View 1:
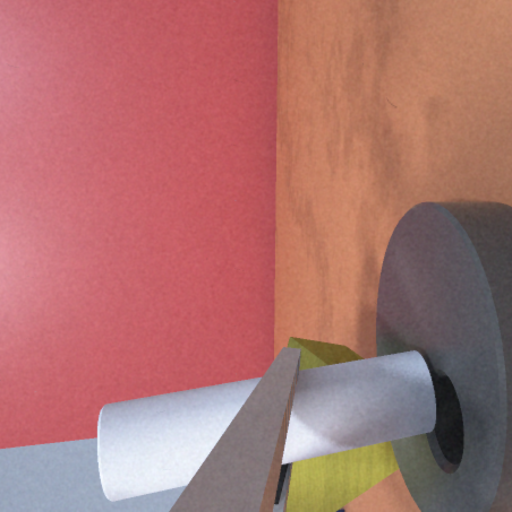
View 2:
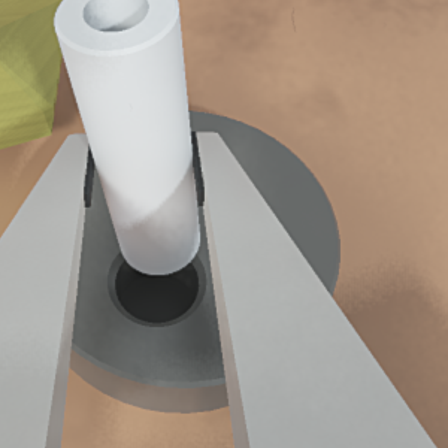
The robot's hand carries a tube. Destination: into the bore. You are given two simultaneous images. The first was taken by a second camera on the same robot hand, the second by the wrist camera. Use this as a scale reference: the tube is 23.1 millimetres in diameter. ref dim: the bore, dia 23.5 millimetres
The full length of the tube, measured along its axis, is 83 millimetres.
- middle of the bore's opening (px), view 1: (441, 420)
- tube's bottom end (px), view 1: (421, 390)
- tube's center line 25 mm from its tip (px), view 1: (335, 407)
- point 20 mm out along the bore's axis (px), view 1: (371, 429)
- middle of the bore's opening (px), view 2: (156, 279)
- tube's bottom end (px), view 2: (159, 238)
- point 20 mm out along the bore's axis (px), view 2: (156, 242)
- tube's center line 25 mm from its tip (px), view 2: (150, 188)
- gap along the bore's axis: 2 mm
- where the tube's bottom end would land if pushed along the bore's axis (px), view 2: (159, 241)
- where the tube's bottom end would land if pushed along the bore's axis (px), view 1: (426, 390)

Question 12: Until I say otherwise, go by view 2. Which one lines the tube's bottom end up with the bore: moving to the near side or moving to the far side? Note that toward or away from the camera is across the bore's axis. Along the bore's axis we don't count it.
near side

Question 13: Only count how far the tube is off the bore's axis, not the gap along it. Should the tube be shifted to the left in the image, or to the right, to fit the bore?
It should be shifted to the left.

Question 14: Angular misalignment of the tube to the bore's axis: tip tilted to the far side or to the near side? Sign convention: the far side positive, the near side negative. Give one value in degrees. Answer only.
0

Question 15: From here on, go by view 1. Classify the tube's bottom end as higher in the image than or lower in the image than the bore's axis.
higher
